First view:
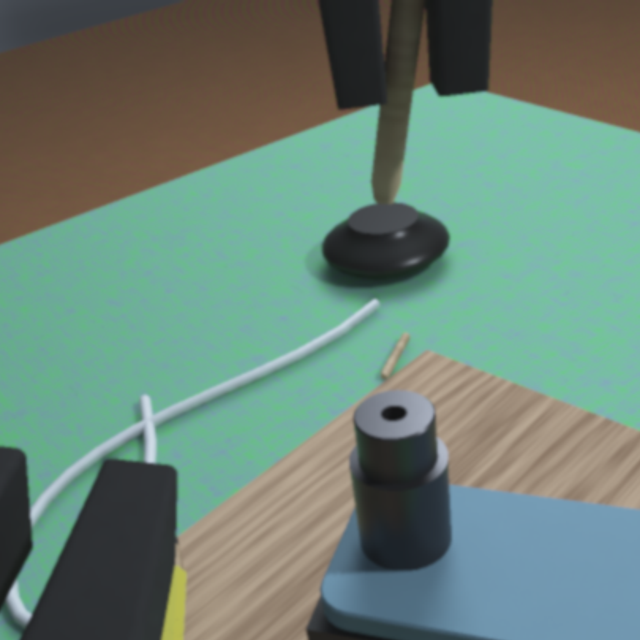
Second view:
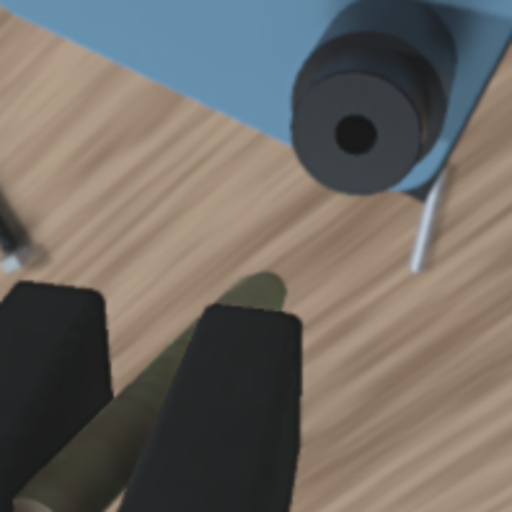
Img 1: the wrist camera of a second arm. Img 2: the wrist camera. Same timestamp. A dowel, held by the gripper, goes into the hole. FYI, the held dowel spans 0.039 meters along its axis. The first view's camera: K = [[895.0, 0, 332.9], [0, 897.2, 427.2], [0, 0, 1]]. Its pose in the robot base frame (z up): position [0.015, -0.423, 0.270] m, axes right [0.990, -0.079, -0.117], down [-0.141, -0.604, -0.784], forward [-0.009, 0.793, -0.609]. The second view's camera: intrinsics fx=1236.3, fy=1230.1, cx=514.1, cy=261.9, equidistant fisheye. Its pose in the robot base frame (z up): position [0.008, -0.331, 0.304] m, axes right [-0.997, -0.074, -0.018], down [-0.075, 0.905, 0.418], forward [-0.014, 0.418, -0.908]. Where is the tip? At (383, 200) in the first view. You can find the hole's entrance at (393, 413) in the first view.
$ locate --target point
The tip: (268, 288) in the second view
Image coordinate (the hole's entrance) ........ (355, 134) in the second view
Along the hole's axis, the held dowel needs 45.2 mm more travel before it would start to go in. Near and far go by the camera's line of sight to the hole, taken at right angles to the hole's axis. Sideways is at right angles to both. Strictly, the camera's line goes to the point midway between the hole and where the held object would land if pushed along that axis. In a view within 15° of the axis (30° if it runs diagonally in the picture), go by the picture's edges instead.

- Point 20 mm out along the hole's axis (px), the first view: (385, 327)
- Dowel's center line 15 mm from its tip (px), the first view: (394, 110)
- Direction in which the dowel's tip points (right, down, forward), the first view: [-0.08, 0.78, 0.62]
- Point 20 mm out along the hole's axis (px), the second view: (330, 194)
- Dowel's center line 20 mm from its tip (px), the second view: (167, 392)
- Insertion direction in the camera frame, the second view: [0.02, -0.42, 0.91]
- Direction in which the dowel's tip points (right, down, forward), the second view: [0.21, -0.37, 0.90]
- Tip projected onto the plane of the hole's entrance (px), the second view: (343, 127)
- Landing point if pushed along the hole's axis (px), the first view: (402, 414)
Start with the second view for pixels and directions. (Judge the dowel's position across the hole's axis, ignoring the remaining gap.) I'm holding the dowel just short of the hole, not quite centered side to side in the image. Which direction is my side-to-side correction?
Rightward.
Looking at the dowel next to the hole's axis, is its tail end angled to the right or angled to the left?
Left
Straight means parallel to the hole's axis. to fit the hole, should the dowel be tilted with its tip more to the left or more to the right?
left
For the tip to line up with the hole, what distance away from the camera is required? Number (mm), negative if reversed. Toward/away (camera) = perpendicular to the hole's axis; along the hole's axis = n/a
0.3
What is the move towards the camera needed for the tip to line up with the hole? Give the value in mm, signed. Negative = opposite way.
-0.3
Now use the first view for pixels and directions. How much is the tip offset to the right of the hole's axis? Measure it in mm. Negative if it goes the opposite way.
1.7
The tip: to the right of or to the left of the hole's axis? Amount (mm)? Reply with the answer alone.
Right, 1.7 mm
